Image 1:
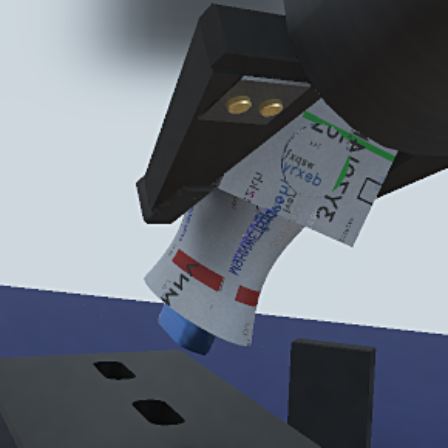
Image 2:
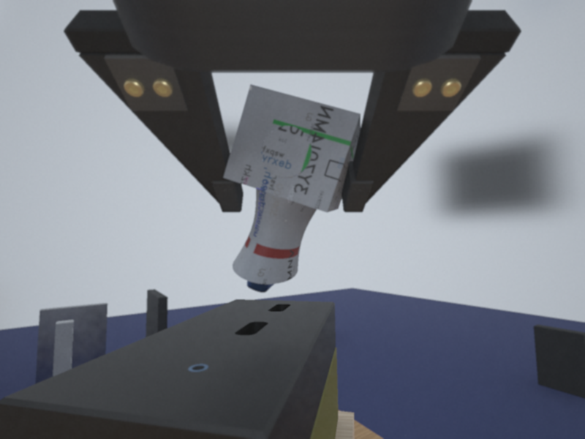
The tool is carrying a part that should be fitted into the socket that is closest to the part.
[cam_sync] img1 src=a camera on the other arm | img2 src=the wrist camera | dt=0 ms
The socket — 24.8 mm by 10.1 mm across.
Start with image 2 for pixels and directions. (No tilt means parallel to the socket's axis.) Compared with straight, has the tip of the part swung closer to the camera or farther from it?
farther

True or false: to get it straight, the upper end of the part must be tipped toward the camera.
False

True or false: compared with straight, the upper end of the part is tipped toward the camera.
True

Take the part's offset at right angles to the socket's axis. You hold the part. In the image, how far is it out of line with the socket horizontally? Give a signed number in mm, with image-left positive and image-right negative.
-5 mm

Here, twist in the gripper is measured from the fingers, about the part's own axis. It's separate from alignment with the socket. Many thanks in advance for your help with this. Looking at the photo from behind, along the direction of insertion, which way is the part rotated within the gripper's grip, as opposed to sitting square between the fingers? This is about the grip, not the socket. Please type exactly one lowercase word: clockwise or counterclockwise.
clockwise

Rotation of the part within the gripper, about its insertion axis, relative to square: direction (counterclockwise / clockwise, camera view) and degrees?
clockwise, 13.3°

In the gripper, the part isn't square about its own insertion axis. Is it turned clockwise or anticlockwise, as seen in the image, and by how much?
clockwise, 13.3°

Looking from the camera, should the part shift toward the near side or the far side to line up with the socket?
Far side

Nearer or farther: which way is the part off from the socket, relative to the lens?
Nearer

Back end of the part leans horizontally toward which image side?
Right
